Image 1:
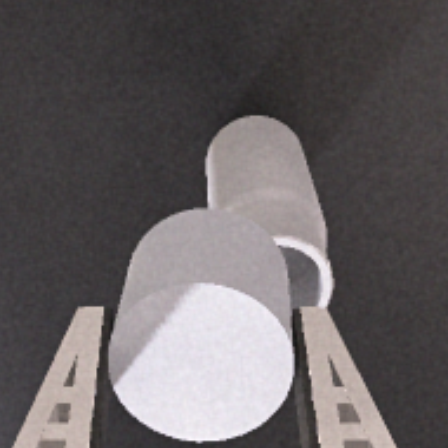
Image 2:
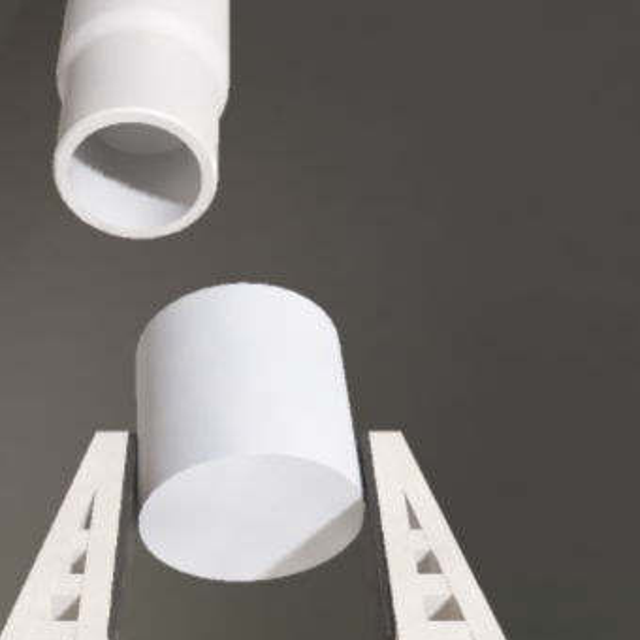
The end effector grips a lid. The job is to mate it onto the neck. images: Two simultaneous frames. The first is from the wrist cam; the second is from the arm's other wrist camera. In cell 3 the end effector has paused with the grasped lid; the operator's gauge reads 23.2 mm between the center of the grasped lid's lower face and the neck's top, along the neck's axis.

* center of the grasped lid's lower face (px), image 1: (208, 281)
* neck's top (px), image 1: (276, 288)
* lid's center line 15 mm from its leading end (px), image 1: (204, 321)
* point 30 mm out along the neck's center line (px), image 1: (289, 363)
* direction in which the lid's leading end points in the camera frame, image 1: [0.06, -0.50, 0.86]
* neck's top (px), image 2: (135, 178)
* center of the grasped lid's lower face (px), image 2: (237, 355)
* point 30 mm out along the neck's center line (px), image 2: (124, 324)
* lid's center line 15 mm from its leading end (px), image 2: (244, 436)
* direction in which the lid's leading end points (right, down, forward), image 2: [-0.06, -0.80, 0.60]
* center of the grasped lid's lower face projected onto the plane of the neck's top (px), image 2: (237, 247)
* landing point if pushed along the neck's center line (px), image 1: (206, 229)

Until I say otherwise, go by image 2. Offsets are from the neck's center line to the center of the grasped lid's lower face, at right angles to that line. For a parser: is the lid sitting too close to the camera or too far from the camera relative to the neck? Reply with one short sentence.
It is too far from the camera.

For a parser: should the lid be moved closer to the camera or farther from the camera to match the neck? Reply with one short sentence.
It should be moved closer to the camera.

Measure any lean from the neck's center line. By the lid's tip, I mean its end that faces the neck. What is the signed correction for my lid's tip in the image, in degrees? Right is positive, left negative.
4°

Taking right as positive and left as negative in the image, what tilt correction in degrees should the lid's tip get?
4°

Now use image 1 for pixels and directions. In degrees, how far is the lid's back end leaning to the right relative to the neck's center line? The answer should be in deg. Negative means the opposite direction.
-3

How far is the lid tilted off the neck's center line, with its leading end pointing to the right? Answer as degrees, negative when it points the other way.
+3

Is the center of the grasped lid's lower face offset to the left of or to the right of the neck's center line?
left
